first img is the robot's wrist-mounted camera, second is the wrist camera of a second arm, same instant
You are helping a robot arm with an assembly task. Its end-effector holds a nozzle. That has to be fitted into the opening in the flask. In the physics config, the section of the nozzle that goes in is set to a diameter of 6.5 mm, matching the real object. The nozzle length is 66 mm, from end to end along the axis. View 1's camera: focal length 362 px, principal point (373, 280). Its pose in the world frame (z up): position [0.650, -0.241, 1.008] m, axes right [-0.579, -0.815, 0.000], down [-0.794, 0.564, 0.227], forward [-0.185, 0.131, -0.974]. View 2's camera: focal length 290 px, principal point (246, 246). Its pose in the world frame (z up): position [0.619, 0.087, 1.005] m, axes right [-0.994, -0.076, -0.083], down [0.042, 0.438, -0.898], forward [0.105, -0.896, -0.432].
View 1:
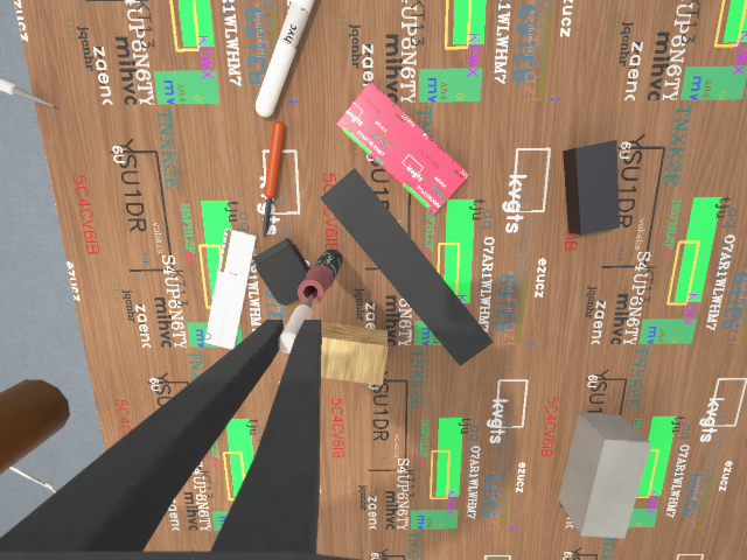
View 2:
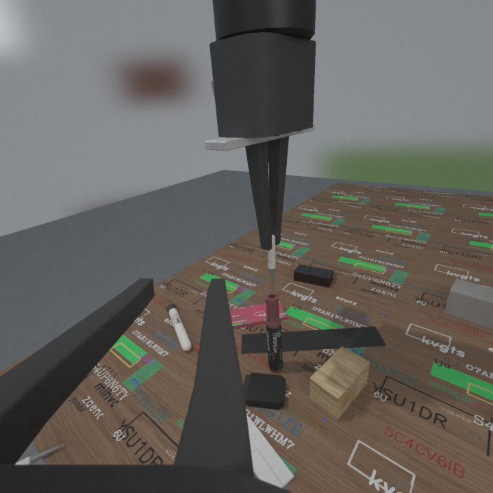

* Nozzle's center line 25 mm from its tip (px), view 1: (304, 309)
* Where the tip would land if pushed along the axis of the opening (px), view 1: (313, 292)
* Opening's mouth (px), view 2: (271, 296)
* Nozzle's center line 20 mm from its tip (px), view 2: (272, 275)
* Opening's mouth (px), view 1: (310, 292)
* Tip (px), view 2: (272, 291)
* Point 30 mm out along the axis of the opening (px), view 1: (300, 308)
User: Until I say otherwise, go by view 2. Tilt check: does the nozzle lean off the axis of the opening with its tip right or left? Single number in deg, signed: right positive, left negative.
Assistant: -1.2
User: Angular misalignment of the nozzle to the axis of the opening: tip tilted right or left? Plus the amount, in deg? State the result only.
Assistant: 1.2° left
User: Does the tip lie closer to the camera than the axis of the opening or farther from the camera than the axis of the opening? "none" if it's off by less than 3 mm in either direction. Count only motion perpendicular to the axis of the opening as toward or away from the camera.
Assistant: none
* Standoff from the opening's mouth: 6.2 mm
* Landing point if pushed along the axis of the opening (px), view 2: (272, 295)
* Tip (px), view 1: (311, 295)
